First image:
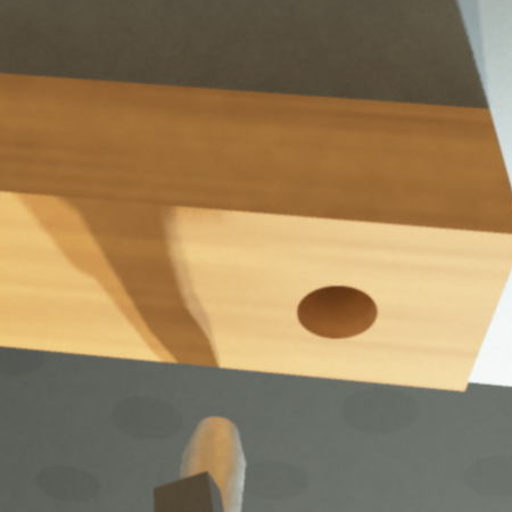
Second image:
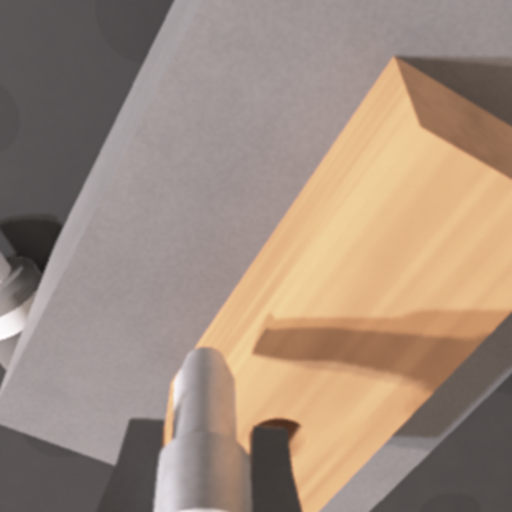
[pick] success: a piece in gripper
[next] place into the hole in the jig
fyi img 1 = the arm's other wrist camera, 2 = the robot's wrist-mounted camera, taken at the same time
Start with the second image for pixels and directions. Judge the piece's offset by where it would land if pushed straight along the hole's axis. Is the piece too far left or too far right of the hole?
left

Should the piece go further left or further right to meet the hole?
right

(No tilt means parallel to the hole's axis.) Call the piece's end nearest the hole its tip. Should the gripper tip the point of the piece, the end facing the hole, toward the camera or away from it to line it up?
Toward the camera

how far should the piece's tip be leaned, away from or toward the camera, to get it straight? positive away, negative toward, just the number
-2°

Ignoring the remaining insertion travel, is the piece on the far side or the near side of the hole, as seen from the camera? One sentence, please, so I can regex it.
It is on the near side.

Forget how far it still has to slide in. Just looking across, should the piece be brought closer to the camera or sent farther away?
farther away

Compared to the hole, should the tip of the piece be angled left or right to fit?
Right.
